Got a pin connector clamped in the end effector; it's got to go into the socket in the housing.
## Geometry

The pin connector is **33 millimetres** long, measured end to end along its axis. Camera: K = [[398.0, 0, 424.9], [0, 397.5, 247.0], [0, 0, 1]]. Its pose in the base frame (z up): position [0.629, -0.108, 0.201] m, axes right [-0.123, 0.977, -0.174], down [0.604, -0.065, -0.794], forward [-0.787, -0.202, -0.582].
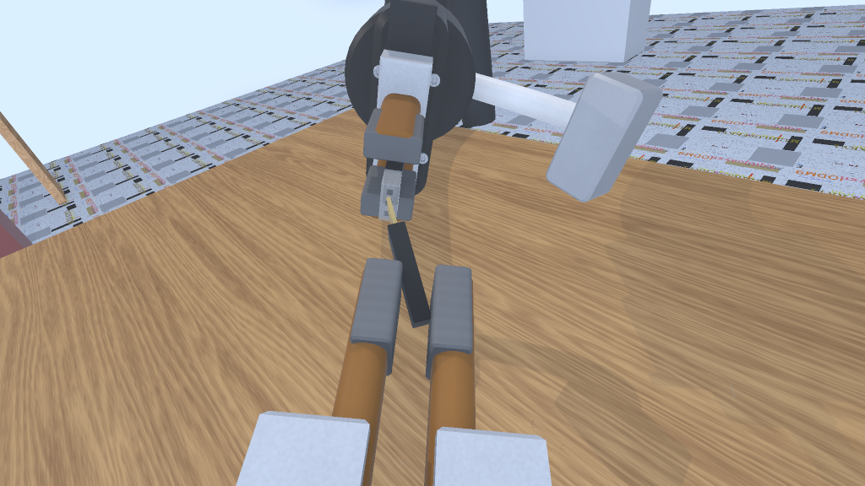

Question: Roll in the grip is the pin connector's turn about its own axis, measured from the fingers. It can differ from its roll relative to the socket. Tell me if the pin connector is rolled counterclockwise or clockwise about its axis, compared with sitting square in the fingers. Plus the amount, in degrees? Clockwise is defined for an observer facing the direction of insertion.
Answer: clockwise, 1°

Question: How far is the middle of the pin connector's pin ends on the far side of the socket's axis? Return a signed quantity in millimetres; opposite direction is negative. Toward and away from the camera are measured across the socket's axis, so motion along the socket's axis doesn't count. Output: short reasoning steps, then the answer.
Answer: Leading end at (388,203), socket at (388,203)
Gap along the axis ≈ 4.2 mm
Pushed straight in, it lands at (390,195)
Its miss has a component of 8.0 px toward the camera
Scale that way ≈ 3.08 px/mm
Offset = 8.0 / 3.08 = 2.6 mm
So: -2.6

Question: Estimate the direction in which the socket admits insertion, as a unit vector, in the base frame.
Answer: [-1.00, -0.10, 0.01]

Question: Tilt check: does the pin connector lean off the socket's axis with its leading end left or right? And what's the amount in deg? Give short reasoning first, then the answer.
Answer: Leading end at (388,203)
30 mm back along its center line: (418,310)
If it were straight, that would be at (374,276)
The difference has a component of 53.2 px right
At about 4.35 px/mm, that's 53.2 / 4.35 = 12.2 mm
Its rear end leans asin(12.2 / 30) = 24° that way, so its leading end points left
So: left, 24°

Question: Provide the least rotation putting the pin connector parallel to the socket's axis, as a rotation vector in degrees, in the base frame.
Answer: [4, -38, -12]

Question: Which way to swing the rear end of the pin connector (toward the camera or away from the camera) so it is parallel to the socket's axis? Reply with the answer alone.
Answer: toward

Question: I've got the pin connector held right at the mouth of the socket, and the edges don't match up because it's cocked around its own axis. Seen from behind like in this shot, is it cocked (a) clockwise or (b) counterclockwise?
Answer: b

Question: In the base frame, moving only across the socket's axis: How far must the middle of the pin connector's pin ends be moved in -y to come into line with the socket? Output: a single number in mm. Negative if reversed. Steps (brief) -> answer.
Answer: Move right ≈ 0.0 mm, along [-0.09, 0.92, -0.38]
Move away from the camera ≈ 2.6 mm, along [0.03, -0.38, -0.92]
y: 0.0 × 0.92 + 2.6 × -0.38 = -1.0 mm
So: 1.0

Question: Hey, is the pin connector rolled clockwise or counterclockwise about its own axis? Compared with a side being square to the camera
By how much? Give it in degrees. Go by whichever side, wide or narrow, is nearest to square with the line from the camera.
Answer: clockwise, 4°
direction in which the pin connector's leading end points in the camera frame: [-0.27, -0.92, 0.28]
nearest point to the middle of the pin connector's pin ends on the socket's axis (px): (387,211)
